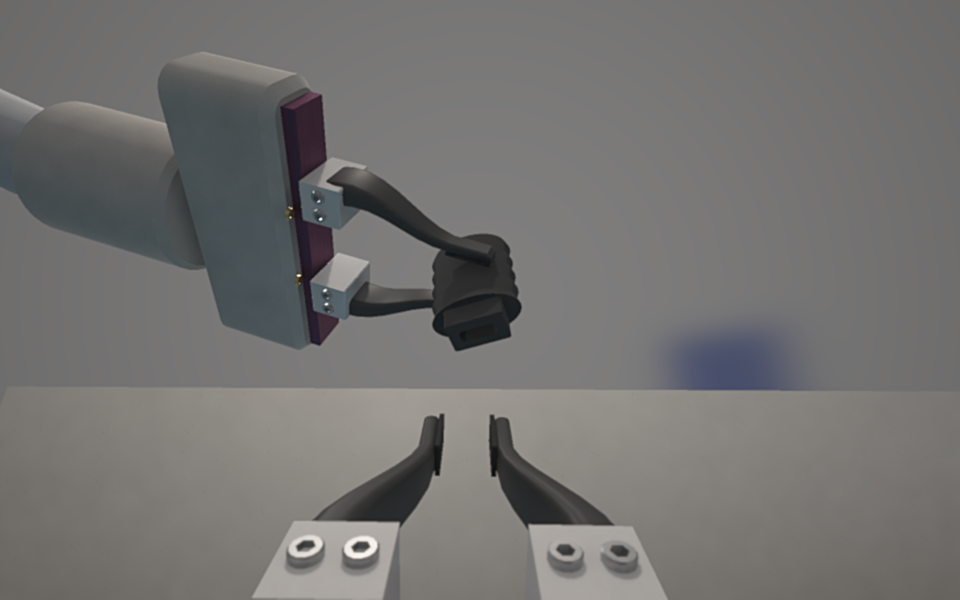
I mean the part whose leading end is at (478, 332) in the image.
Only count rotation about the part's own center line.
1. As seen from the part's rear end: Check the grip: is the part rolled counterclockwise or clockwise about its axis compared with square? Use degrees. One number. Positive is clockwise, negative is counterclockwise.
+24
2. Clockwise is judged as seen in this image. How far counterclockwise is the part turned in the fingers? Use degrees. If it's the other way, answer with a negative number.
+24
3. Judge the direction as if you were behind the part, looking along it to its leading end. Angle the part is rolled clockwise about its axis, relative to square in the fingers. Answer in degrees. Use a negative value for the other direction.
+24
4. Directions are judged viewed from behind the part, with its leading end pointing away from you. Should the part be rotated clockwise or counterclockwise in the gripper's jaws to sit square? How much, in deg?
counterclockwise, 24 degrees
